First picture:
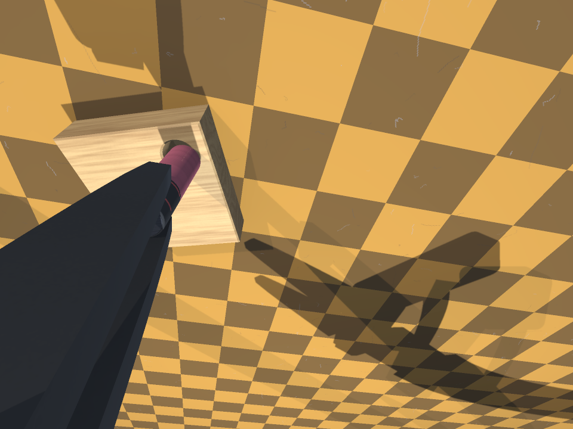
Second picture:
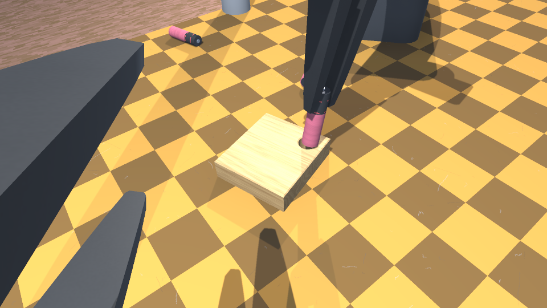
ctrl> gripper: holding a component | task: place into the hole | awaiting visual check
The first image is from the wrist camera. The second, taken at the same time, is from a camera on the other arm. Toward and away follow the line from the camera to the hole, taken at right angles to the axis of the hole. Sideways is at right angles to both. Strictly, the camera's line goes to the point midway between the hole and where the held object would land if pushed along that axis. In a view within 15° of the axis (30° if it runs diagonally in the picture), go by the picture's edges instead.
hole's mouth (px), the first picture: (179,156)
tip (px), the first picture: (184,160)
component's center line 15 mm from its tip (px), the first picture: (174,173)
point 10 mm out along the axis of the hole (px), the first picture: (172,168)
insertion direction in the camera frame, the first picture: [0.02, -0.67, 0.75]
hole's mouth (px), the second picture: (307,142)
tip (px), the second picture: (310,142)
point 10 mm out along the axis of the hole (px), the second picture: (307,133)
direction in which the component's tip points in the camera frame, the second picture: [-0.11, 0.77, 0.63]
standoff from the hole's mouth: 2.0 mm
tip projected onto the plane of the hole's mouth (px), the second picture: (309,144)
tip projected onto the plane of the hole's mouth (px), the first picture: (185,157)
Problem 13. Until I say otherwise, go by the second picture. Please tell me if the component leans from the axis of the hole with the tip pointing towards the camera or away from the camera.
towards
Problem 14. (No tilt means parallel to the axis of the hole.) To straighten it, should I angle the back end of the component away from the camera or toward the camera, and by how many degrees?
Toward the camera, 7 degrees
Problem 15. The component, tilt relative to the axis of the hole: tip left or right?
left
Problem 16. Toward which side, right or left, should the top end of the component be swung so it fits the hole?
left
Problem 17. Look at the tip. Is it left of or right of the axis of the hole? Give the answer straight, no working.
right
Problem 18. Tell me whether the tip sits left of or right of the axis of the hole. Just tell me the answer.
right
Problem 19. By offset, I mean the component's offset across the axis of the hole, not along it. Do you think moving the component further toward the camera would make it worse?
Yes
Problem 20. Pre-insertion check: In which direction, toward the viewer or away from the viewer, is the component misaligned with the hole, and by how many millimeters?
Toward the viewer, 2.1 mm
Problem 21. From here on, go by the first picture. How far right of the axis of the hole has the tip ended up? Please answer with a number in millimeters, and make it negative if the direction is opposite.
2.7
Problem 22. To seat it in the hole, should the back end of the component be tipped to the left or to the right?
right
